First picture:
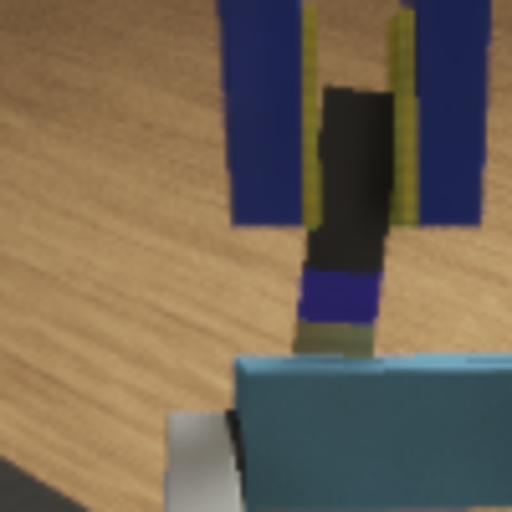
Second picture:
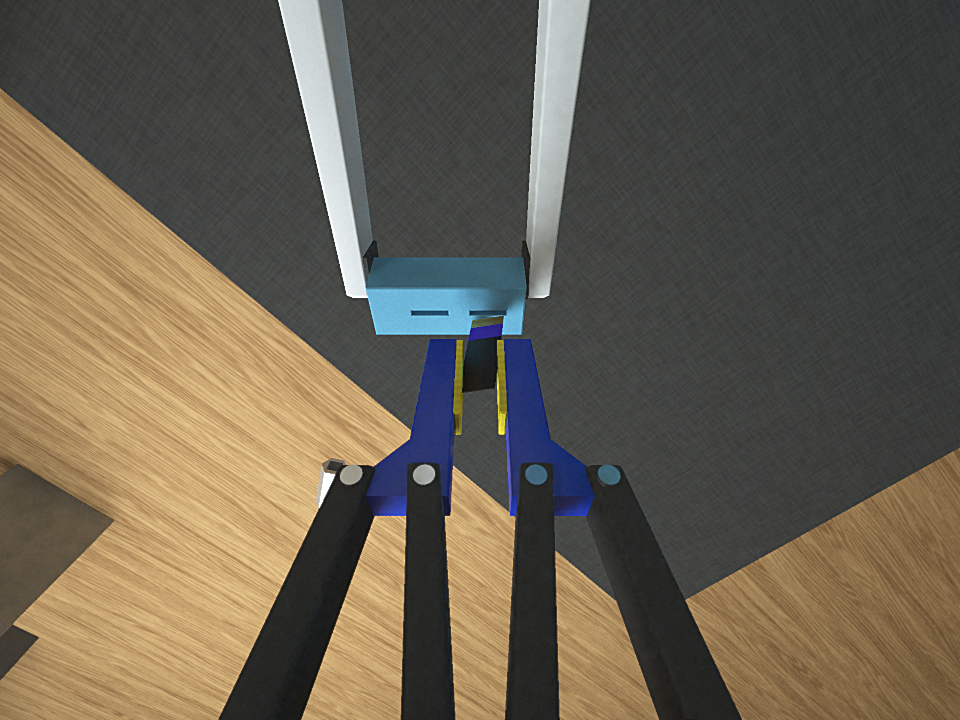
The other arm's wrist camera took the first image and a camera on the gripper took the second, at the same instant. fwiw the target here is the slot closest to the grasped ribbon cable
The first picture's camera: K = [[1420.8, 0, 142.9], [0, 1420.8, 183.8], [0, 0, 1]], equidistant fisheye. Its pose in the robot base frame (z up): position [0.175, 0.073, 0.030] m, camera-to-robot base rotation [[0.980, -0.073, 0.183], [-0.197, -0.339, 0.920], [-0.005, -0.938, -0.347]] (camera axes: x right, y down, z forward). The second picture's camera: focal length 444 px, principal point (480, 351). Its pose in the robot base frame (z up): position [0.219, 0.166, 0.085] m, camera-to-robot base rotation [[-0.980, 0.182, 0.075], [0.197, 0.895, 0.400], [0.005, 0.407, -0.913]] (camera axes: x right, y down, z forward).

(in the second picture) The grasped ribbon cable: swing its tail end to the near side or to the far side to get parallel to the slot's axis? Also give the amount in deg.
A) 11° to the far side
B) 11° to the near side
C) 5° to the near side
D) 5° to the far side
D
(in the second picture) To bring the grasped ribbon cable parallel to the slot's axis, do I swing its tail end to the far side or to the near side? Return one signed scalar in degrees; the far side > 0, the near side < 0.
+5
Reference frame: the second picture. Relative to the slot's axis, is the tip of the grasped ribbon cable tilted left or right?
right
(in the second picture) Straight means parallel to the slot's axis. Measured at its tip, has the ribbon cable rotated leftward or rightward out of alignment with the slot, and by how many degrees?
Rightward, 6°
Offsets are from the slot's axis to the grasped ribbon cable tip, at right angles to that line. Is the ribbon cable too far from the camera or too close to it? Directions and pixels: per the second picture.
Too far from the camera, by 1.8 mm.
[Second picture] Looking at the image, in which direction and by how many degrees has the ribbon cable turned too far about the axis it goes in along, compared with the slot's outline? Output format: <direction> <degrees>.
counterclockwise 16
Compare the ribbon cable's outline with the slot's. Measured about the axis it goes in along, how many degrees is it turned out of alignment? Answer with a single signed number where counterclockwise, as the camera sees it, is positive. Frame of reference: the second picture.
+16 degrees
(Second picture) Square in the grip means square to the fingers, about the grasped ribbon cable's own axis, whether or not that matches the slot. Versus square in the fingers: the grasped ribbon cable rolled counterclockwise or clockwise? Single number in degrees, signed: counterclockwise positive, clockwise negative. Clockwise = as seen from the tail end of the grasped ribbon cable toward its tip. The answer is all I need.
+15
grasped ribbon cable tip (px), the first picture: (332, 356)
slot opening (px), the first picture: (333, 362)
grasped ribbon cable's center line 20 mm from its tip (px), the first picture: (353, 186)
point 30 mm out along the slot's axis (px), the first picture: (332, 104)
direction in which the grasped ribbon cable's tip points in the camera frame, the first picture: [-0.11, 0.99, 0.06]
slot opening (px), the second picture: (488, 313)
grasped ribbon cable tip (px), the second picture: (487, 318)
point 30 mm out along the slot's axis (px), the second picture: (489, 388)
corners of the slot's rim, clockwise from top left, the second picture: (469, 310), (506, 310), (506, 315), (470, 315)
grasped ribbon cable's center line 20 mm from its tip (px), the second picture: (480, 361)
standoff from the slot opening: 0.6 mm
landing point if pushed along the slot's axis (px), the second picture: (487, 317)
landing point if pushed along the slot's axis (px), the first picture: (332, 361)
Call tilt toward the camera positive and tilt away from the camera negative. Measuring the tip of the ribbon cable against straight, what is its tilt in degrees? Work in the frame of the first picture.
-4°
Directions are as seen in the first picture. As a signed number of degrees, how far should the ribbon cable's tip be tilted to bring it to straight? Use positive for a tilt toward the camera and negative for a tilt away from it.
+4°
